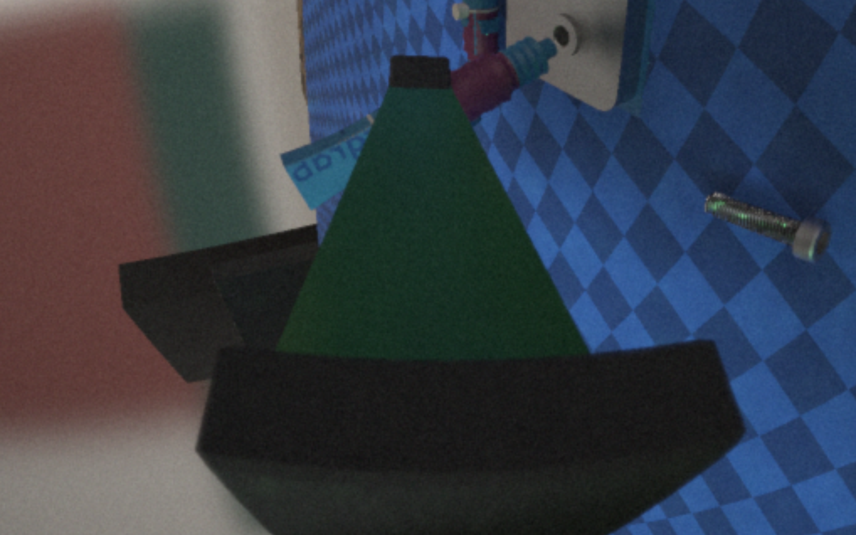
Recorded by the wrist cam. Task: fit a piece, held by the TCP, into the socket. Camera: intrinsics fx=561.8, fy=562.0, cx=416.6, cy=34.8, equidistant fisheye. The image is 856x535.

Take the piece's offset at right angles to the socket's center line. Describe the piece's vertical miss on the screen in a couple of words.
Too far down
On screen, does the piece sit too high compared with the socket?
No
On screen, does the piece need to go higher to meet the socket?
Yes
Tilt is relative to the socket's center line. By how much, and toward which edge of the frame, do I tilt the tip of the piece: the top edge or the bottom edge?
11.0° toward the bottom edge
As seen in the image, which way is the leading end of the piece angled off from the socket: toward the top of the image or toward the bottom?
top
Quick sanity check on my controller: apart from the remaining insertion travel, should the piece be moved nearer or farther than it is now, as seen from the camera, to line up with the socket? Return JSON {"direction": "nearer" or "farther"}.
{"direction": "farther"}
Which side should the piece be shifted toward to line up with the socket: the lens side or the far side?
the far side
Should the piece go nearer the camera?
No
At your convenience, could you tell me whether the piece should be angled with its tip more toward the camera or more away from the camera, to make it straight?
Away
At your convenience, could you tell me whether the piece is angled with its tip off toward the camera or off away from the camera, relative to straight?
Toward
